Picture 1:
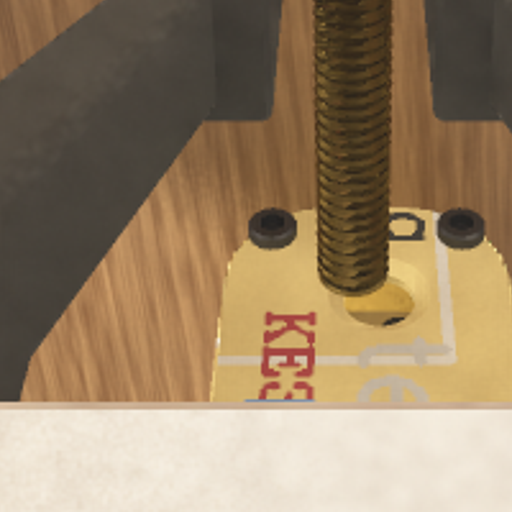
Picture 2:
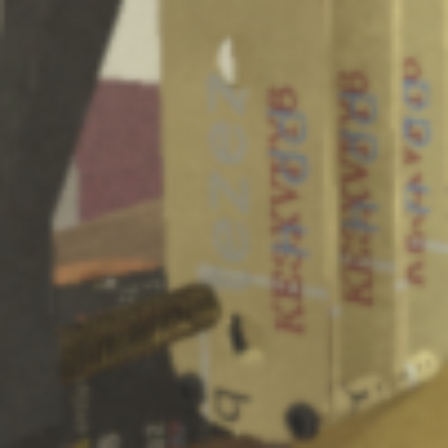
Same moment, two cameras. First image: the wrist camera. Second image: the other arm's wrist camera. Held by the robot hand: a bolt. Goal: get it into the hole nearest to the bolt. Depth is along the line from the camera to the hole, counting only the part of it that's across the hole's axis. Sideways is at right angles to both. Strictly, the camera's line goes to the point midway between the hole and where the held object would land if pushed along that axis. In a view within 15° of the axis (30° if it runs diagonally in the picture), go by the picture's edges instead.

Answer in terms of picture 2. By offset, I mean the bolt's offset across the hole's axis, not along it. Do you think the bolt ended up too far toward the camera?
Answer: Yes
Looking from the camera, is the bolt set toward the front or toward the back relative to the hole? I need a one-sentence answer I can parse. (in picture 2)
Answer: It is set toward the front.
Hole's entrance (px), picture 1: (379, 292)
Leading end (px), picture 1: (353, 273)
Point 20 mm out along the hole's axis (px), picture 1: (381, 158)
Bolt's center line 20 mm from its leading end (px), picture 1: (353, 125)
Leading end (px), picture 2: (204, 304)
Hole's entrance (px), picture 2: (239, 339)
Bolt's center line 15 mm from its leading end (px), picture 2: (136, 329)
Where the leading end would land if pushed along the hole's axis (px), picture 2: (252, 287)
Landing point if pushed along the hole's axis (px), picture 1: (353, 351)
